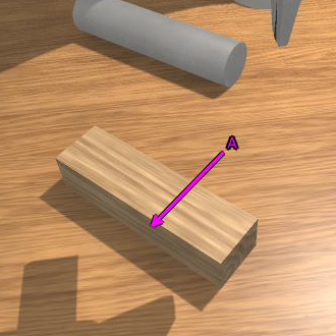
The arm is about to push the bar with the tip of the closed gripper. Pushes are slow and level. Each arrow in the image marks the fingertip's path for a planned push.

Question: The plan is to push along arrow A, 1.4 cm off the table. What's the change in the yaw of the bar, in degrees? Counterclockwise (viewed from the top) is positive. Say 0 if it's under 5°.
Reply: -31
